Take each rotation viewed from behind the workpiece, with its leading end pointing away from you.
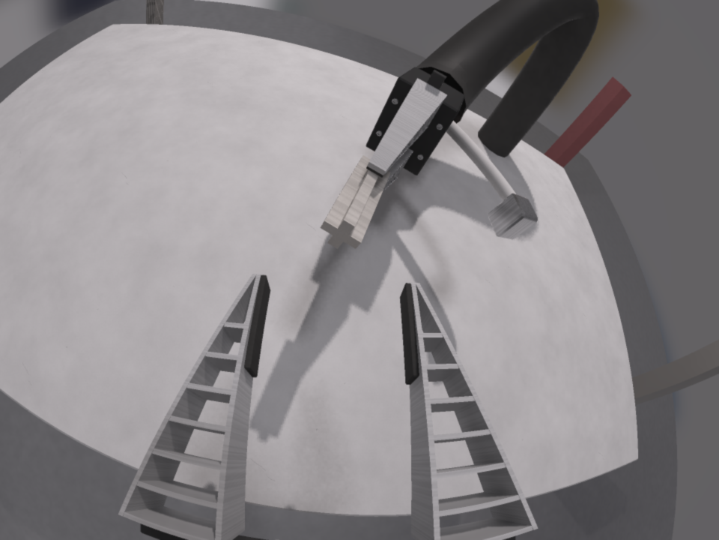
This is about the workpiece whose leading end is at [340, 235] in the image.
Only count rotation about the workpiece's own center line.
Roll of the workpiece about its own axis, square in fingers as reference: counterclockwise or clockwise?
Counterclockwise
